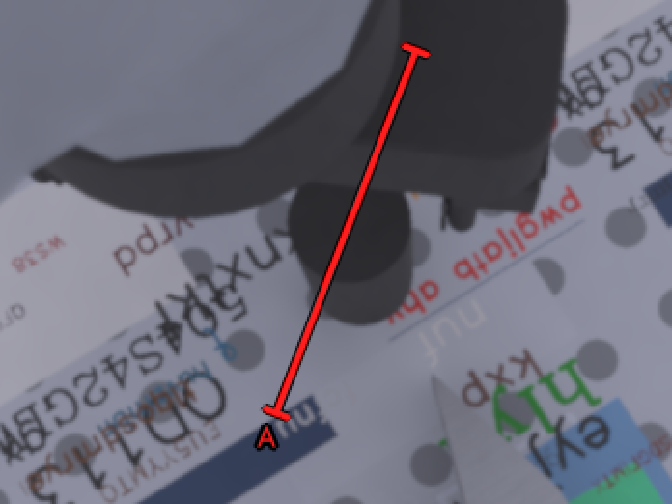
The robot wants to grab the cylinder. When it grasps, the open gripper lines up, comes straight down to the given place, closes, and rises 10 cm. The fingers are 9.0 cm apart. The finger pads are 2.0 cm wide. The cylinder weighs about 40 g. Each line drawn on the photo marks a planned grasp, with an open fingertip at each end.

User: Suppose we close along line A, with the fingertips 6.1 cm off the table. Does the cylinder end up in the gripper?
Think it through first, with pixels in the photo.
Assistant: Open fingertips: (276, 412) and (415, 50)
Way in: clear.
The fingers overlap it by 1.3 cm from their tips.
Width at the pads: 2.7 cm
Once gripped, the pads press on it head-on.
Weight: about 40 g
Center of mass: (355, 250), 0.1 cm horizontally from the middle of where it's gripped
The pads can hold that.
Answer: Yes
